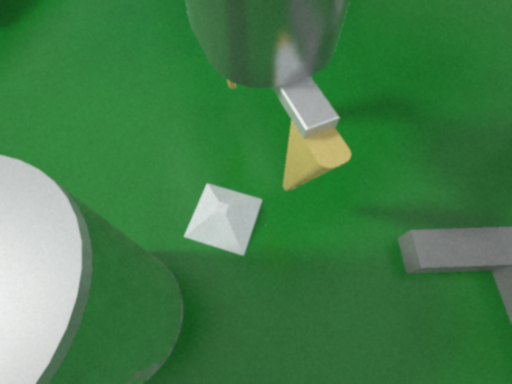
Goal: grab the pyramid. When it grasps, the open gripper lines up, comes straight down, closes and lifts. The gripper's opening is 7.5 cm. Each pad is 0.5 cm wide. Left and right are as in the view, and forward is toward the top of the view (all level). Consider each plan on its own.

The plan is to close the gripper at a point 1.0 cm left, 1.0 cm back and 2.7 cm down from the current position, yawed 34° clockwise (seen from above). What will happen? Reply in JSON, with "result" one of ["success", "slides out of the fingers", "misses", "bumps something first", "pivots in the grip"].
{"result": "bumps something first"}

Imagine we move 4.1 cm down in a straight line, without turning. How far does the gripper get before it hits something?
About 3.7 cm

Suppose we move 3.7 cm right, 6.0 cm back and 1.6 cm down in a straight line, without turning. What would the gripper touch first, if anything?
Nothing
